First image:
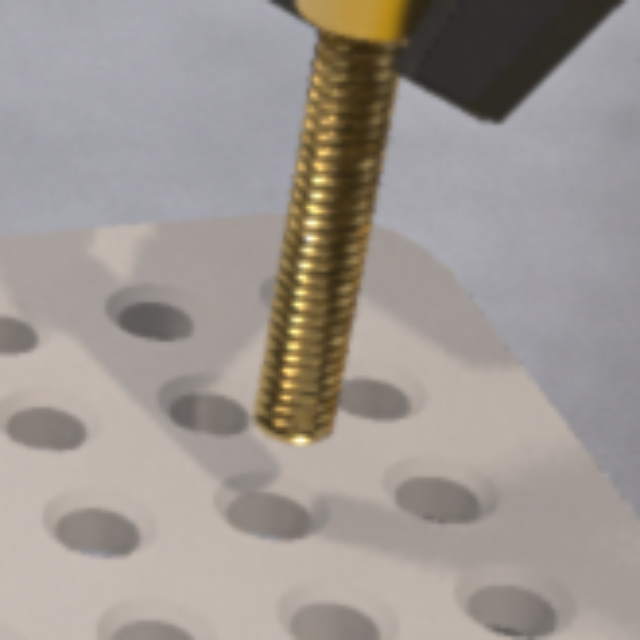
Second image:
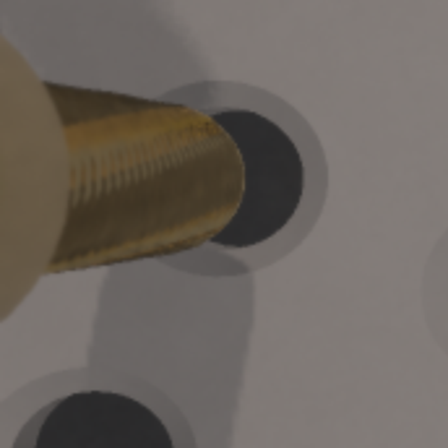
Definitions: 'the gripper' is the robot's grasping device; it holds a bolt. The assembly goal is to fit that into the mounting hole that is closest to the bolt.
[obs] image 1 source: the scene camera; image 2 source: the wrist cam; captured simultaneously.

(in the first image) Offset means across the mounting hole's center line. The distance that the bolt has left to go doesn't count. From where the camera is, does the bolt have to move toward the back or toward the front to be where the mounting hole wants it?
front
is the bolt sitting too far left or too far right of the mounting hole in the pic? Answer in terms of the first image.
too far right
